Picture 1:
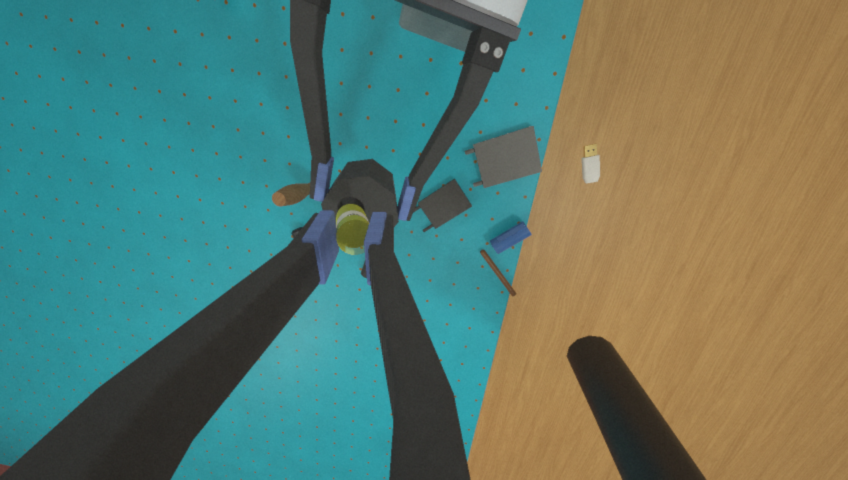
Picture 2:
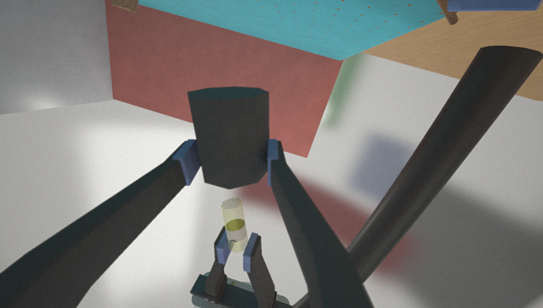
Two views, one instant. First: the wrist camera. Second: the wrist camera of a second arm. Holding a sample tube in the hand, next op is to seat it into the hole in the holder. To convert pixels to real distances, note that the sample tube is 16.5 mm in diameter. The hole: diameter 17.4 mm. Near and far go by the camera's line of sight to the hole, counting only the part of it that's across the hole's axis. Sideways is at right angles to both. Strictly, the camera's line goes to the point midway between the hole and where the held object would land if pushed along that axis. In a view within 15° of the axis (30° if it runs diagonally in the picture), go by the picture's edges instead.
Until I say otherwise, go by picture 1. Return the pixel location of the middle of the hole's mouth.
(351, 210)
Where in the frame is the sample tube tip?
(351, 217)
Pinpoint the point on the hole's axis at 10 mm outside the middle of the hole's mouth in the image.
(349, 215)
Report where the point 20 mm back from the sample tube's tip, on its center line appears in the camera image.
(352, 226)
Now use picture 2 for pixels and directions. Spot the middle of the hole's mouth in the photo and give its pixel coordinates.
(227, 169)
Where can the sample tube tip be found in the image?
(231, 202)
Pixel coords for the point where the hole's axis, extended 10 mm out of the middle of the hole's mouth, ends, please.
(228, 180)
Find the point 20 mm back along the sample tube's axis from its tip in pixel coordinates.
(235, 223)
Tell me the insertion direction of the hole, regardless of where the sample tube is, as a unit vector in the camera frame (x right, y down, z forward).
[0.00, -0.89, -0.45]
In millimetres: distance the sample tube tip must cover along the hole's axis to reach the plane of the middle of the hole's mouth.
27 mm
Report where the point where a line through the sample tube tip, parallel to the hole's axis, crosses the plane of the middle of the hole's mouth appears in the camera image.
(227, 173)
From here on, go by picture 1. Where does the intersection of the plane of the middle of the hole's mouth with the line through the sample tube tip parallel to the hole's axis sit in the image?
(355, 202)
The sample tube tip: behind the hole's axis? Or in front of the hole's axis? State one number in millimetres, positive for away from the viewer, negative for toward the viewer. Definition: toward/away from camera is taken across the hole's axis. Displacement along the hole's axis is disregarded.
-6
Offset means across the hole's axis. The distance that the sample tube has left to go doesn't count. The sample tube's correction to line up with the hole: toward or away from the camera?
Away
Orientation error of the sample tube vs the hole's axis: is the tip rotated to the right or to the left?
left
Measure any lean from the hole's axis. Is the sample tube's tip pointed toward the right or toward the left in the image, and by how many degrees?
Toward the left, 5.5°
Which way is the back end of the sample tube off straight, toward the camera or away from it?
Toward the camera, by 11.4°.
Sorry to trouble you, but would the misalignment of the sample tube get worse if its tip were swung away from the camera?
Yes
